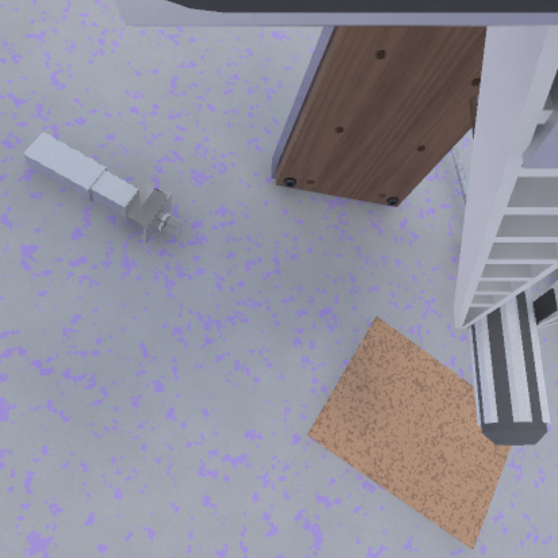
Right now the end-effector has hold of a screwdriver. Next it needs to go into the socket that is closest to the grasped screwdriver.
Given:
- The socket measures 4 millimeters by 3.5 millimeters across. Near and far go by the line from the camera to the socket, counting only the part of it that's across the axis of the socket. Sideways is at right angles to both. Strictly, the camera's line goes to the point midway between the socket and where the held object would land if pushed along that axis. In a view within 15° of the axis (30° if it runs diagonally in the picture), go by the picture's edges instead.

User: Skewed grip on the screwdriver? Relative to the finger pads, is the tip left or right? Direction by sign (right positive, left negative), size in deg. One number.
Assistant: 1
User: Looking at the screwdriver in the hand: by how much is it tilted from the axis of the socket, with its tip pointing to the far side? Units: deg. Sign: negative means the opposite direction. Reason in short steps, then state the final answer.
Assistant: If it were straight, the screwdriver would be seen about 50° from end-on
It's seen about 49° from end-on
Its rear end leans 50 - 49 = 1° to the near side, so its tip points to the far side
=> 1
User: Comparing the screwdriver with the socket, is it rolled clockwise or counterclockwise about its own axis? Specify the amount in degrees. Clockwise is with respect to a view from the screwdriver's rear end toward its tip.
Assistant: Unclear from this view: probably between 14° clockwise and 26° counterclockwise. I'd look again from closer, or from another side.
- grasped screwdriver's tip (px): (474,99)
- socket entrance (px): (477,82)
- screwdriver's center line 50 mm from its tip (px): (490,233)
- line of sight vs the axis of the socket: 48°
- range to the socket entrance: 18.6 cm
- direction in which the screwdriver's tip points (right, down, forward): [0.01, -0.95, 0.31]
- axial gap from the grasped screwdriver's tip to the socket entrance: 6.6 mm
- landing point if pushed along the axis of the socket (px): (472,83)
